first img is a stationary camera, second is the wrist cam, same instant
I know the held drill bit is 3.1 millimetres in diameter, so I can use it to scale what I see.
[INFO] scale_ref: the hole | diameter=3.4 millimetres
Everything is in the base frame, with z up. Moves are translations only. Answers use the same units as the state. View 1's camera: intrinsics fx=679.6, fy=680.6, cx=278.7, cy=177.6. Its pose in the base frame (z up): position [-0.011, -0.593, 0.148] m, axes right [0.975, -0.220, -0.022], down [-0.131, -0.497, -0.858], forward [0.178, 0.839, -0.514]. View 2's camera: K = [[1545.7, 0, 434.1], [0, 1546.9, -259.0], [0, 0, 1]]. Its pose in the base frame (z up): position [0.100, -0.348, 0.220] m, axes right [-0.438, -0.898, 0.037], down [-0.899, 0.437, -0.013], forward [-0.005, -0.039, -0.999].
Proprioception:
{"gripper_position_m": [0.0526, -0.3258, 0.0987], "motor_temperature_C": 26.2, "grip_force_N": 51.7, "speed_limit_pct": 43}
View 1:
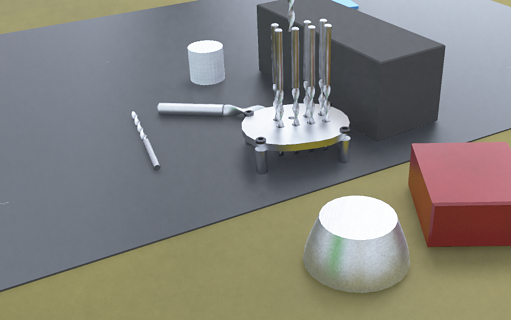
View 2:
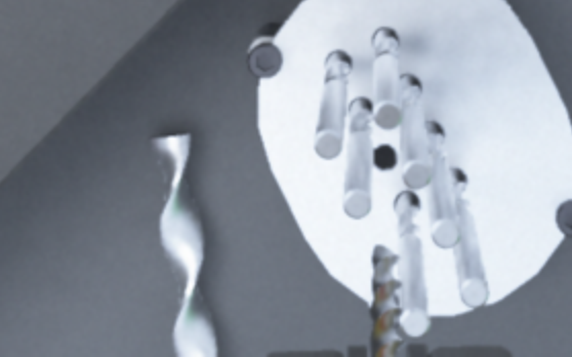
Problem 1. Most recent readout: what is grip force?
51.7 N

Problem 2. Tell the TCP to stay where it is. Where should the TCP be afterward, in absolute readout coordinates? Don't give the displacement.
[0.0526, -0.3258, 0.0987]

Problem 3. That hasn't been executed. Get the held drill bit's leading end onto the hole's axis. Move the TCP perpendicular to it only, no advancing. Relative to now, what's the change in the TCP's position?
[0.0000, 0.0000, 0.0000]
